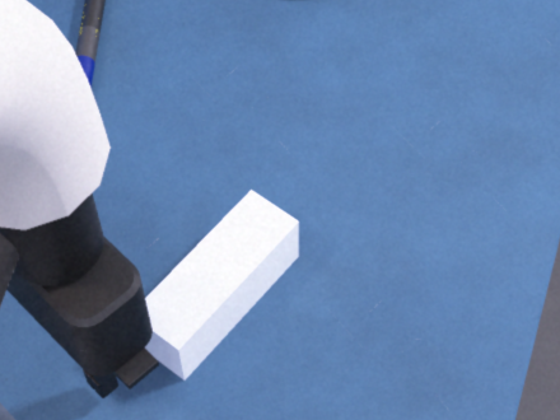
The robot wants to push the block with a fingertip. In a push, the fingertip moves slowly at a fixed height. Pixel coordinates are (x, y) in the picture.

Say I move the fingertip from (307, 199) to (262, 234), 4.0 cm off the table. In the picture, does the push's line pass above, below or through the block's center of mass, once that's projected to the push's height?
Through it

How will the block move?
It slides along with almost no turn.
